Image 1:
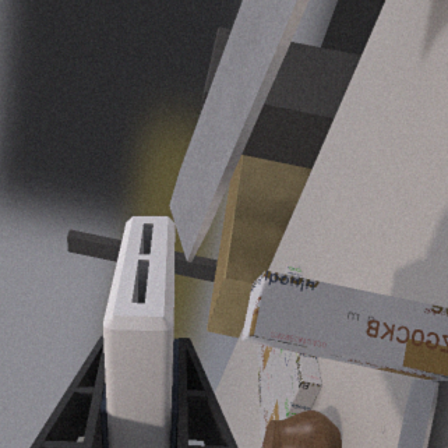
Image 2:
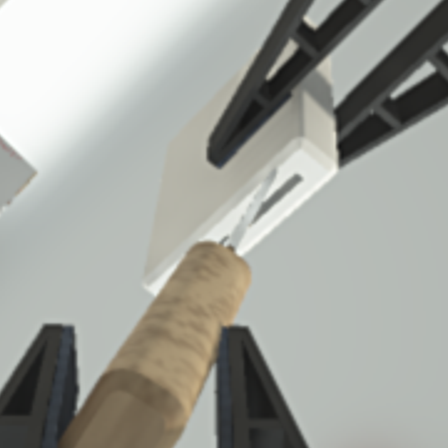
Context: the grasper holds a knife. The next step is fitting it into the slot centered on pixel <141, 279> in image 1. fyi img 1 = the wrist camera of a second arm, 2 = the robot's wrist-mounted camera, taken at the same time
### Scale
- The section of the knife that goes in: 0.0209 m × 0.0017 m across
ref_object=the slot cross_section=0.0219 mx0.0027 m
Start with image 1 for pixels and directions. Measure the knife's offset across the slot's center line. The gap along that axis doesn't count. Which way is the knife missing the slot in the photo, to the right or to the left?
It's missing it to the right.
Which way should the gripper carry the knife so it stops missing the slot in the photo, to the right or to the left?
It should carry it to the left.
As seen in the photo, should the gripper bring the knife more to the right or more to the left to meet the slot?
It should bring it more to the left.
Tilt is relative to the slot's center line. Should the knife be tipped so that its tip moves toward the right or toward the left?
Its tip should move toward the right.
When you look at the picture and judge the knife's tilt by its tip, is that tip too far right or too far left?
The tip is too far left.
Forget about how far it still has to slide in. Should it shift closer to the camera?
No
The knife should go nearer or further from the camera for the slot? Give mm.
Further, 4 mm.
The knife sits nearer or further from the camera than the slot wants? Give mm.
Nearer, 4 mm.
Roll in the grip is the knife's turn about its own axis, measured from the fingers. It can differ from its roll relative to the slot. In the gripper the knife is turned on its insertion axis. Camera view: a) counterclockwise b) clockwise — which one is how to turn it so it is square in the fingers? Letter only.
a
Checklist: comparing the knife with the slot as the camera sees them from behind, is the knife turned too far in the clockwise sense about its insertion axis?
No
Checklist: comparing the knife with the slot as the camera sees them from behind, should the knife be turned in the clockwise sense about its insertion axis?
Yes
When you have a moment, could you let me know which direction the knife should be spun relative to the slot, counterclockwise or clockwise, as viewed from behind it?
Clockwise
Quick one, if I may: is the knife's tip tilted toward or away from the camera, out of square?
Away
